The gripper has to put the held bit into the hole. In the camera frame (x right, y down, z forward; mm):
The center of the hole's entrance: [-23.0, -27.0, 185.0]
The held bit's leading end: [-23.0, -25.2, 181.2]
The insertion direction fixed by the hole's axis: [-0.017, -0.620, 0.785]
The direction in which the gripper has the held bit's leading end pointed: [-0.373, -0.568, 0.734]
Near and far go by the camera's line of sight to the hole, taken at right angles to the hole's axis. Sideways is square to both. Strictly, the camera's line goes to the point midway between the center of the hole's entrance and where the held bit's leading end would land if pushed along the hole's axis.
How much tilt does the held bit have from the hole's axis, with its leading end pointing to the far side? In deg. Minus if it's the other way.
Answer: 5.2
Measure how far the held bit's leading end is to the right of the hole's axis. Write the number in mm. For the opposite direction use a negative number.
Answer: 0
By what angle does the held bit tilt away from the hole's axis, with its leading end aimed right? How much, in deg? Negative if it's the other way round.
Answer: -20.2
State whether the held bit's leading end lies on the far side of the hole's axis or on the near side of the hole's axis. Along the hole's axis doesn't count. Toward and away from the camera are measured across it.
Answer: near side
